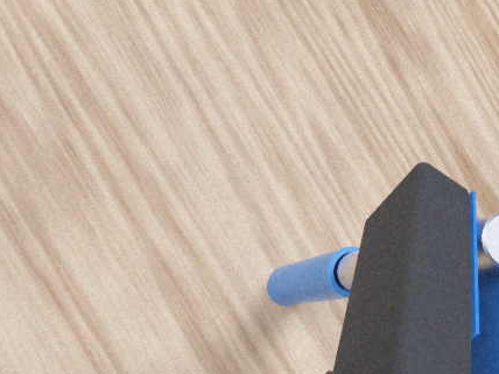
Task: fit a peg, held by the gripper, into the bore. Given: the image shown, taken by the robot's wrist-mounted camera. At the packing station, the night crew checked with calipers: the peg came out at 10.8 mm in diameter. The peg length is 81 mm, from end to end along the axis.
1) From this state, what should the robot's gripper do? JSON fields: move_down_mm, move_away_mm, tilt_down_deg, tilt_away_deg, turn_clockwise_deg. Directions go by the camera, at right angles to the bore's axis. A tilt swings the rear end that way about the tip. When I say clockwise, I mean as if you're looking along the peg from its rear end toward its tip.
{"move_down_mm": -0.1, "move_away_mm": 0.1, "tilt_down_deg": 0, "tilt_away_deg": 0, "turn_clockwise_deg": 0}
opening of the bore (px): (351, 271)
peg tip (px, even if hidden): (355, 271)
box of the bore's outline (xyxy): [333, 252, 369, 291]
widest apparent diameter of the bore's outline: 40 px
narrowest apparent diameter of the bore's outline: 36 px
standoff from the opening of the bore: 2.6 mm
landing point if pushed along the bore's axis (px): (351, 272)
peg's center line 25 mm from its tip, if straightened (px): (390, 264)
